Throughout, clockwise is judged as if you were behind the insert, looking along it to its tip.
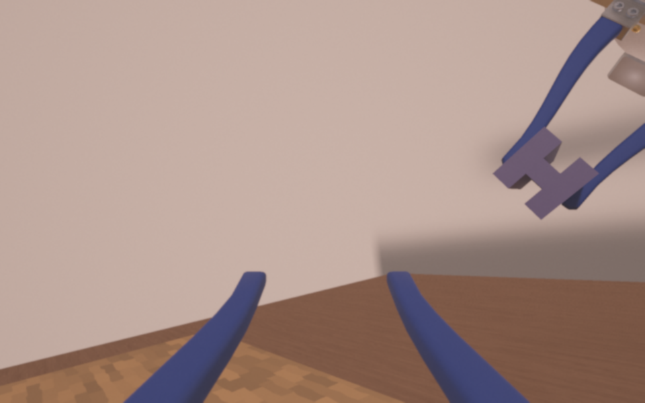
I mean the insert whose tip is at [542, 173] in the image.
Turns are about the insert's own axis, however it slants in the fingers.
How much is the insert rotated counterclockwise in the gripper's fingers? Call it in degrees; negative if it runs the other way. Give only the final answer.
9
